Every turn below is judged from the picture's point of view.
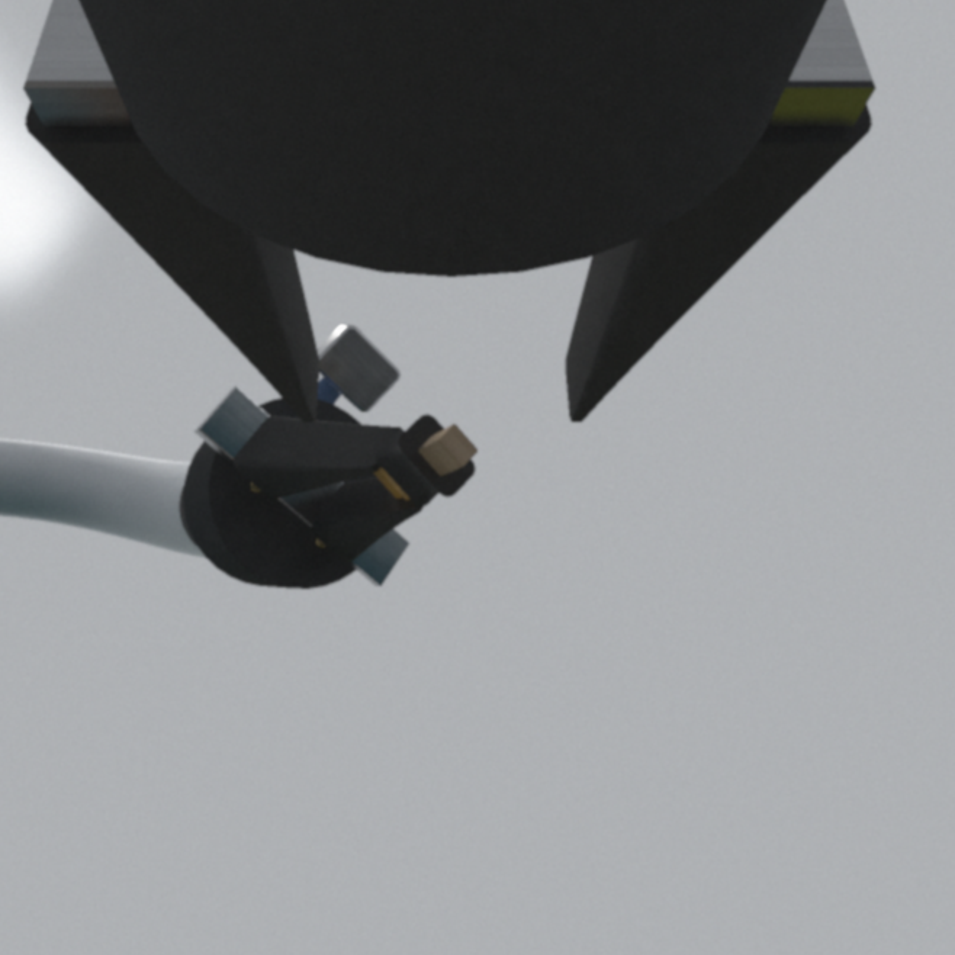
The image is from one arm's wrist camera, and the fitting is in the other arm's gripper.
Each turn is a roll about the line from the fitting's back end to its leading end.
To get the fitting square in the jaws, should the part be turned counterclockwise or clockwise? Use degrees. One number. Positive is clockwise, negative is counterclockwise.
-9
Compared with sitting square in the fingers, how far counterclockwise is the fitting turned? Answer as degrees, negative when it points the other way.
-9
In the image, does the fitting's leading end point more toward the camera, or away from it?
toward
